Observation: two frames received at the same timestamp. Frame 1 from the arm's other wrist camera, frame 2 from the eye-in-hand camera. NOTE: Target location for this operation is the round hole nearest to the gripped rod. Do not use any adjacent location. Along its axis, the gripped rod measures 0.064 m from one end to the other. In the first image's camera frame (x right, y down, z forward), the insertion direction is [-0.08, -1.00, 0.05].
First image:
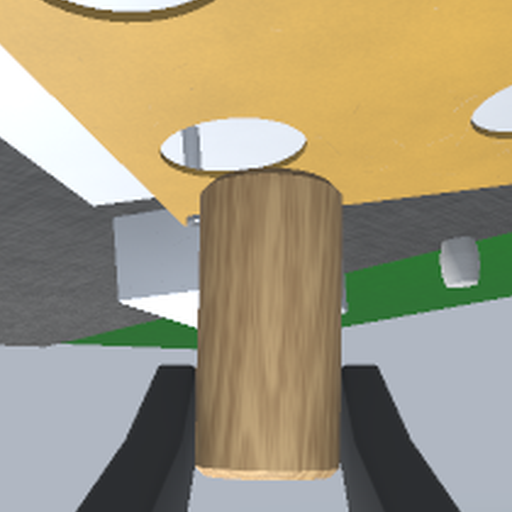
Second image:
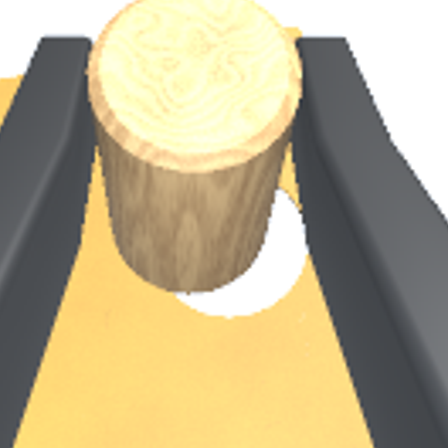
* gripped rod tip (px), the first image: [271, 190]
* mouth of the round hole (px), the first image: [233, 151]
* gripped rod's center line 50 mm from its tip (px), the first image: [268, 413]
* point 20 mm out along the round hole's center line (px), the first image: [240, 239]
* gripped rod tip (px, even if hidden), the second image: [189, 220]
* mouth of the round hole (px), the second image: [229, 239]
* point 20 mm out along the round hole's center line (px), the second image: [225, 204]
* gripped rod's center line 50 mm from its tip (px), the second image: [193, 108]
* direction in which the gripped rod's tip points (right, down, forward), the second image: [-0.02, 0.49, 0.87]
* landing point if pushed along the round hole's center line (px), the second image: [193, 236]
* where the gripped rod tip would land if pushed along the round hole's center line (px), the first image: [268, 150]

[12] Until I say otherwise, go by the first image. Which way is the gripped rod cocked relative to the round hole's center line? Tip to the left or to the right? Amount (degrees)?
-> right, 5.4 deg

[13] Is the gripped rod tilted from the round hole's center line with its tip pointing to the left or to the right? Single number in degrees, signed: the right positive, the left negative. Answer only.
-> +5.4

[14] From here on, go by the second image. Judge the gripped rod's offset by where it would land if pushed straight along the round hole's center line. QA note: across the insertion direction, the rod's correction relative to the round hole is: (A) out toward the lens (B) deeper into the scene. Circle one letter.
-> A

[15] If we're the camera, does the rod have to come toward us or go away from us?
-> toward us
